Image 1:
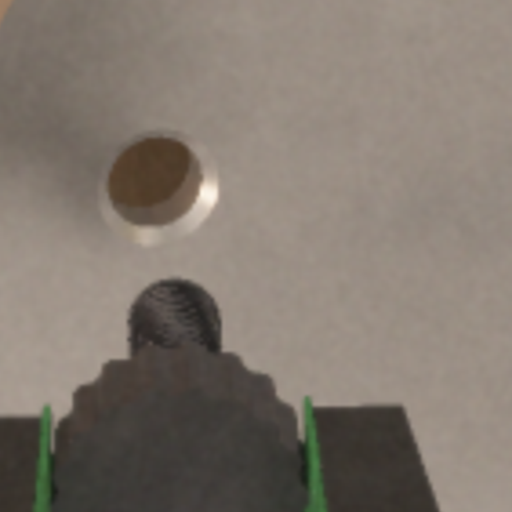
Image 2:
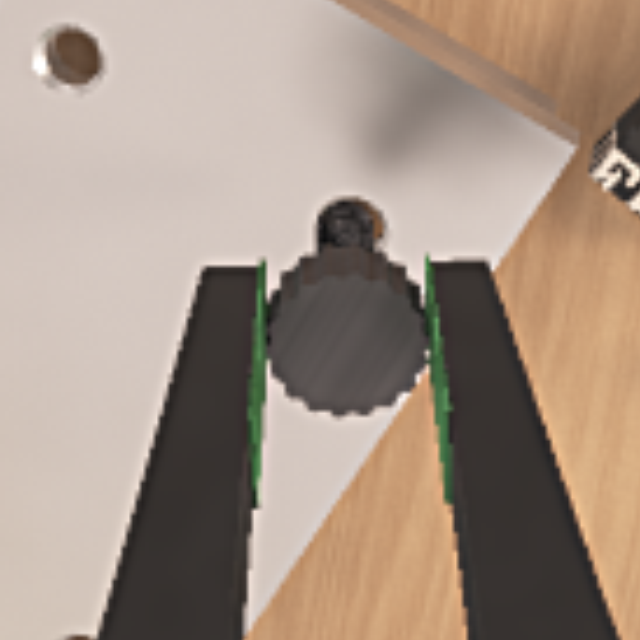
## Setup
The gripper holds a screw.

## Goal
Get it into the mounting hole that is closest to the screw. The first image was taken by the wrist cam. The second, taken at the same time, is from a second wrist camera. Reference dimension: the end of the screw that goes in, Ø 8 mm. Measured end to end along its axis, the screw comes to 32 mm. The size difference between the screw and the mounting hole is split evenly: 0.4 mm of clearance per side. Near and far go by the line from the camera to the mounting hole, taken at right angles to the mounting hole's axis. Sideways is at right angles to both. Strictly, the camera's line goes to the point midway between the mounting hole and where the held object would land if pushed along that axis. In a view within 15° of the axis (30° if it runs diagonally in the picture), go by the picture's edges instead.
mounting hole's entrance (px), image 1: [158, 187]
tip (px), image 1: [174, 318]
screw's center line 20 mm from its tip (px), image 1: [177, 428]
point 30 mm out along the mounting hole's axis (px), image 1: [248, 332]
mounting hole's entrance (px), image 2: [351, 231]
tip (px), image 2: [344, 226]
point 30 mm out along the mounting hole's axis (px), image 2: [301, 331]
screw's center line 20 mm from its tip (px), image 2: [346, 297]
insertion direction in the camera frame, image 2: [0.22, -0.31, 0.92]
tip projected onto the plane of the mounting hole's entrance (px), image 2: [362, 189]
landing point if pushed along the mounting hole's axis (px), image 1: [141, 259]
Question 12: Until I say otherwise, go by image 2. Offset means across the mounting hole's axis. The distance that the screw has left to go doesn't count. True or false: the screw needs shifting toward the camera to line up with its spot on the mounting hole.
False
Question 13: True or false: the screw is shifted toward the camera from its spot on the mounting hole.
True
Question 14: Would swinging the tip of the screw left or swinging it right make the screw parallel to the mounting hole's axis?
right
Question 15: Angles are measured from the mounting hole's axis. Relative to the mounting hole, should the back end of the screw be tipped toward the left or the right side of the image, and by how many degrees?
Toward the left side, 12 degrees
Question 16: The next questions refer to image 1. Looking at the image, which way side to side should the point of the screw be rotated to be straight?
Left
